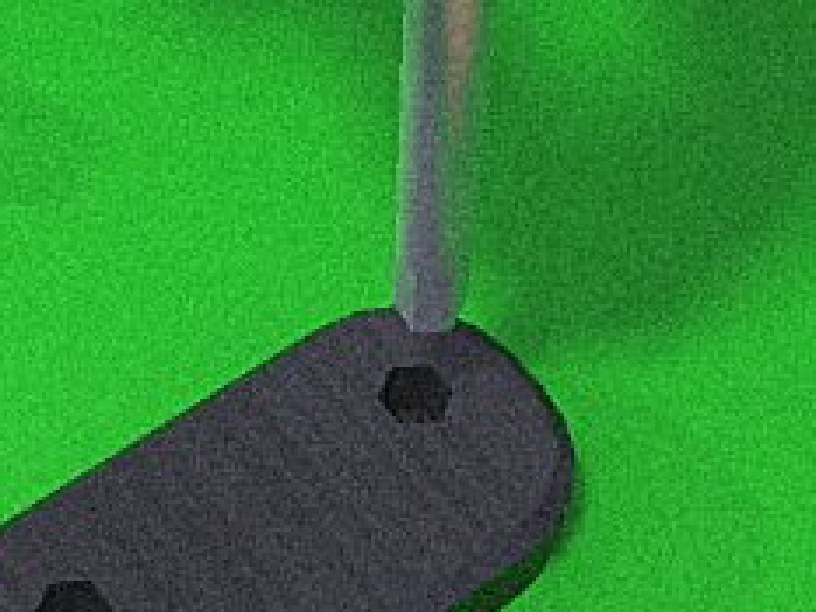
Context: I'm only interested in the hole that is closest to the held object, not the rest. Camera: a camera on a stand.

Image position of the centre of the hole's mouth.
(415, 394)

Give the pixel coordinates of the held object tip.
(429, 305)

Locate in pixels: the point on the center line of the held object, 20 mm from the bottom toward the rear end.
(438, 179)

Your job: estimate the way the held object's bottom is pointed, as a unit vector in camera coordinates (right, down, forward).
[0.04, 0.32, 0.95]

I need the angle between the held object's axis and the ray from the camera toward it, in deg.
28

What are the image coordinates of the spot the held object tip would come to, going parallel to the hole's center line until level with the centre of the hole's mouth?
(415, 392)

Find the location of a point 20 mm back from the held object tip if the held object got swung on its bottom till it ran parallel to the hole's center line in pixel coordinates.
(454, 152)

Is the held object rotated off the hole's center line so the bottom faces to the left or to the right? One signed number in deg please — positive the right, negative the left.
+3

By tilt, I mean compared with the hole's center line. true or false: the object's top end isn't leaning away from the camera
true

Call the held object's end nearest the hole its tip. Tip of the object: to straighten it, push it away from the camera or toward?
Toward
